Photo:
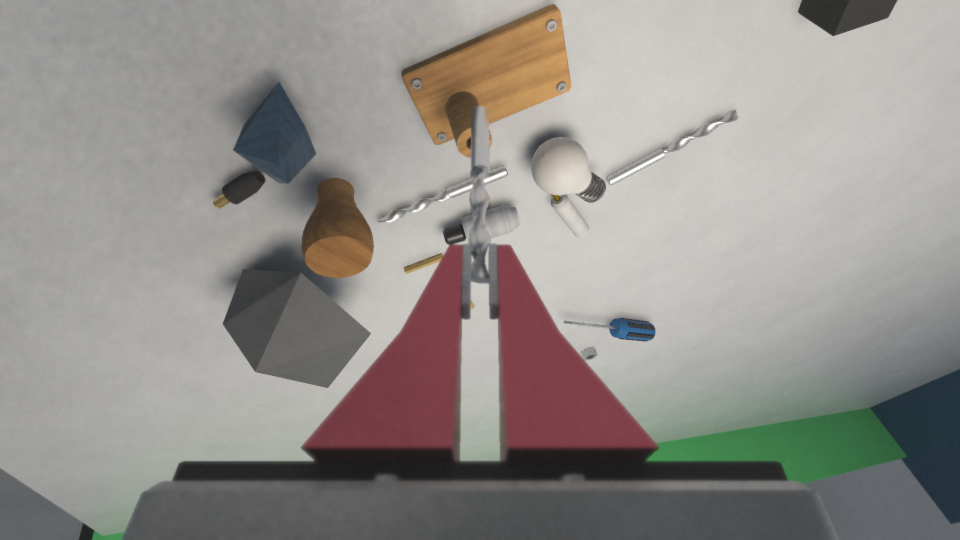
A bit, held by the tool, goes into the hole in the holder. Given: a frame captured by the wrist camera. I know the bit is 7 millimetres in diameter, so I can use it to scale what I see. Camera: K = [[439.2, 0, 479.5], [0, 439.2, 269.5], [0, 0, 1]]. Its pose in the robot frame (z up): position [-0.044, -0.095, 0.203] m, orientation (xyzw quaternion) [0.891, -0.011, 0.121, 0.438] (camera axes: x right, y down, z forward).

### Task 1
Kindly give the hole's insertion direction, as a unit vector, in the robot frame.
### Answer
[0.00, 0.00, -1.00]

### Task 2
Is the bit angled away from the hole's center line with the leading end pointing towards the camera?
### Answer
No

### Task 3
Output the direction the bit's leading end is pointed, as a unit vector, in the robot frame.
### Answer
[0.23, 0.01, -0.97]

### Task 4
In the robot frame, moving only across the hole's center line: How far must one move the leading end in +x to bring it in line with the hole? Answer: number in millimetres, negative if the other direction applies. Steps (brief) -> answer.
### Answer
Move right ≈ -6.7 mm, along [0.93, 0.38, 0.00]
Move away from the camera ≈ 21.8 mm, along [0.38, -0.93, 0.00]
x: -6.7 × 0.93 + 21.8 × 0.38 = 2.1 mm
Answer: +2.1

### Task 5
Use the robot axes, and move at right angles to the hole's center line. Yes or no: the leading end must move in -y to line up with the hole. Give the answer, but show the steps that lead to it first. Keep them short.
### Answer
Move right ≈ -6.7 mm, along [0.93, 0.38, 0.00]
Move away from the camera ≈ 21.8 mm, along [0.38, -0.93, 0.00]
y: -6.7 × 0.38 + 21.8 × -0.93 = -22.8 mm
Answer: Yes

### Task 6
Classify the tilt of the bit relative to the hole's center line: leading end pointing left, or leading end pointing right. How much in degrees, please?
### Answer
Right, 12°

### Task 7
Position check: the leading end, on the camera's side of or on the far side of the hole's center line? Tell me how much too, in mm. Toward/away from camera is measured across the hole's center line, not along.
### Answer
Camera's side, 21.8 mm

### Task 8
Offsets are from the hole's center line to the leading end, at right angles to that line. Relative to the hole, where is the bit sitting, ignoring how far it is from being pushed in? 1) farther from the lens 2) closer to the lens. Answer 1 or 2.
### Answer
2

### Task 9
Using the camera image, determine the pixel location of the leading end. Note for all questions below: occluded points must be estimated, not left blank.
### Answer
(480, 112)

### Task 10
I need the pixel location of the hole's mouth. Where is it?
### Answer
(474, 142)

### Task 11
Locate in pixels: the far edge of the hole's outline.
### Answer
(477, 149)

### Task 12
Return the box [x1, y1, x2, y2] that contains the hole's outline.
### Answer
[466, 135, 482, 149]

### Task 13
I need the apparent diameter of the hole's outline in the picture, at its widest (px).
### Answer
17 px

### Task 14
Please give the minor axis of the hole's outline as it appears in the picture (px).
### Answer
14 px

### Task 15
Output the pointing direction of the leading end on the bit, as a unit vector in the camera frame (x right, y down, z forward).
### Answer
[0.00, -0.79, 0.61]

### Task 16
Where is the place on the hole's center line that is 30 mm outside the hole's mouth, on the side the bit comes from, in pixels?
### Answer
(489, 185)

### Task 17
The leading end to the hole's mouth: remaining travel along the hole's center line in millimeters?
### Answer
11.4 mm

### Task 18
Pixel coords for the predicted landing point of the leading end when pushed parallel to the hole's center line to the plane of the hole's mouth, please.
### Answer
(474, 97)

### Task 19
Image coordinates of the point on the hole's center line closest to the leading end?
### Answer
(480, 158)
